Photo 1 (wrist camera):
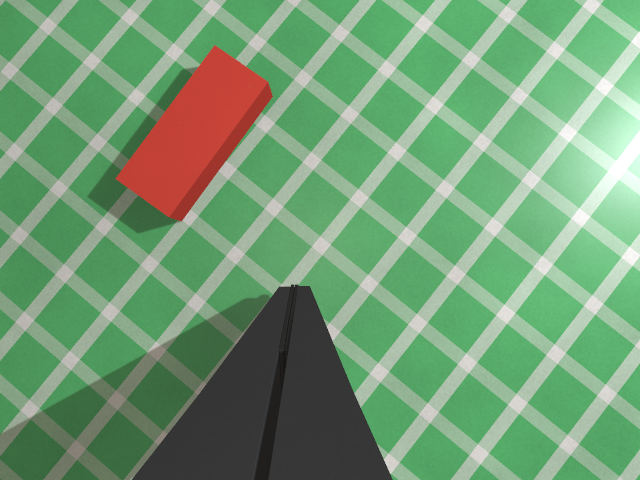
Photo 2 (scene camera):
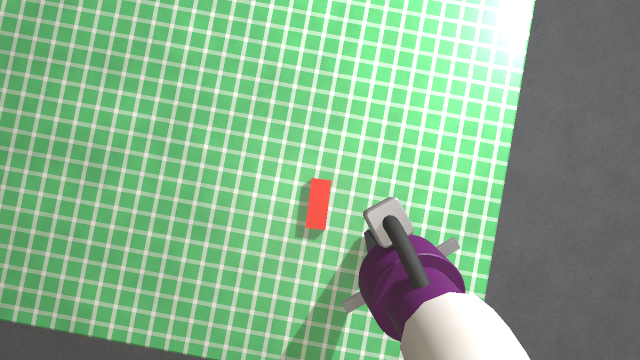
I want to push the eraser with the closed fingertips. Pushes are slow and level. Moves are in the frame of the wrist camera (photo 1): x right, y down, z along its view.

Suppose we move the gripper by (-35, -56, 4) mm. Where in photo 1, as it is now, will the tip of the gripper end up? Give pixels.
(187, 135)

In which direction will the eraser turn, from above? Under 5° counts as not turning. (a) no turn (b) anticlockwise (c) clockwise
c

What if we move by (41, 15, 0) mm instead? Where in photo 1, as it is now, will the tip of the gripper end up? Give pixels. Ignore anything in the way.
(426, 356)
